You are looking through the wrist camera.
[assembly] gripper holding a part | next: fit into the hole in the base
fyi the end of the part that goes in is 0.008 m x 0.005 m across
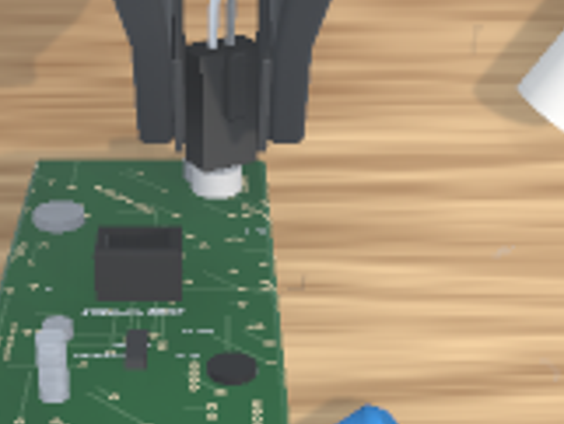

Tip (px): (221,162)
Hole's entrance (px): (138,237)
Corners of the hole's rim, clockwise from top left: (108,229), (170,229), (169,246), (106,246)
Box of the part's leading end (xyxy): [185, 150, 257, 174]
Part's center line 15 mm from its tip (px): (221,49)
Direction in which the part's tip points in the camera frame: [-0.01, 0.85, 0.52]
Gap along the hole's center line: 8.6 mm
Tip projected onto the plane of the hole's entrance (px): (220,222)

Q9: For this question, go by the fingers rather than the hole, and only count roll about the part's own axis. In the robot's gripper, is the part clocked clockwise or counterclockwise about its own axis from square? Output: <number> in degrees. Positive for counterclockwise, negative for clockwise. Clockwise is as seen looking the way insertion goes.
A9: 30

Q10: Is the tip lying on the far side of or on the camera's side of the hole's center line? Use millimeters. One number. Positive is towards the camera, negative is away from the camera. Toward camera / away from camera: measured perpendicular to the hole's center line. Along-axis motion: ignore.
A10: -4.5

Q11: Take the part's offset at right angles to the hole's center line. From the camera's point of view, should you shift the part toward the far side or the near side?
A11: The near side

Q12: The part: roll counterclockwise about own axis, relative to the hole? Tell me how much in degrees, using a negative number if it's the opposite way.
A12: 30

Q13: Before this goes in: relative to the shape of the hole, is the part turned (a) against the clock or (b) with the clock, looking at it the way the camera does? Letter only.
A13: a

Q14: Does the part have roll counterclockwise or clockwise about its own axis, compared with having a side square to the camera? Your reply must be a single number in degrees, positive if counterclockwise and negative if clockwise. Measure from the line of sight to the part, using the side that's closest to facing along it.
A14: 30

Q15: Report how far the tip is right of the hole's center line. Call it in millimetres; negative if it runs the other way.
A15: 10.9

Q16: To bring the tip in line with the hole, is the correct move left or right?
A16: Left
